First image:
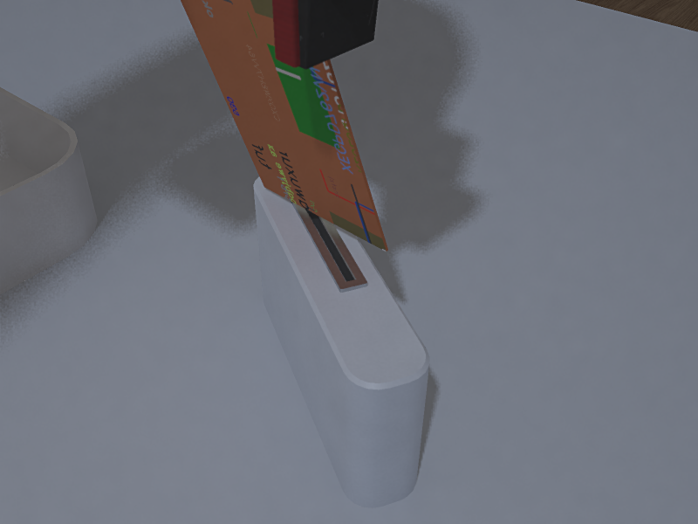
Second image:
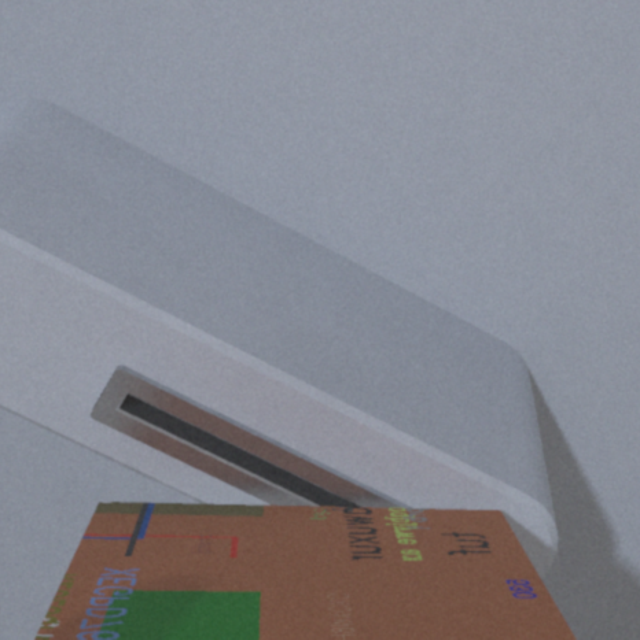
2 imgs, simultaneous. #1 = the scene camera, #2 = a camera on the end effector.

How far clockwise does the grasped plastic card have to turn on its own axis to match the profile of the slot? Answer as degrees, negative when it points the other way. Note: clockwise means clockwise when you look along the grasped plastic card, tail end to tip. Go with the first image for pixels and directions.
+26

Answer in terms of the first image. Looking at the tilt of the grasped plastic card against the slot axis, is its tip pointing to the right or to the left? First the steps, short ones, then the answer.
Tip at [322, 216]
50 mm back along its center line: [271, 85]
If it were straight, that would be at [319, 64]
The difference has a component of 48.1 px to the left
At about 3.82 px/mm, that's 48.1 / 3.82 = 12.6 mm
Its tail end leans asin(12.6 / 50) = 15° that way, so its tip points to the right
So: right

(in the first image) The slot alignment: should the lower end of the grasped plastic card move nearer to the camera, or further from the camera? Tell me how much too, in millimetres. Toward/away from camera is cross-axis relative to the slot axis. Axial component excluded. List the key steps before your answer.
The first image: tip at [322, 216], slot at [319, 224]
The second image: tip at [304, 508], slot at [307, 491]
Let g be the gap along the axis, d the offset away from the first image's camera, and s the offset to the right in the first image
s ≈ 1.1 mm
In the first image it looks 2.2 mm out along the axis: 0.8 g + 0.6 d = 2.2
In the second image it looks 0.0 mm across the axis (right is positive): 0.76 d - 0.65 s = 0.0
Solving: g = 2.0 mm, d = 0.9 mm
So: 0.9 mm nearer

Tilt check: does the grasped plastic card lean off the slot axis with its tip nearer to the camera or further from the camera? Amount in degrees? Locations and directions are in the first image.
9 degrees further
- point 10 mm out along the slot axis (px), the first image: [318, 197]
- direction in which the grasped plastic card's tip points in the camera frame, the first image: [0.24, 0.64, 0.73]
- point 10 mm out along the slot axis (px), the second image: [301, 531]
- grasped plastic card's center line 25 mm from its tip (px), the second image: [308, 563]
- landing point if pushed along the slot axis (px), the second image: [305, 500]
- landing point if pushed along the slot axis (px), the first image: [322, 222]
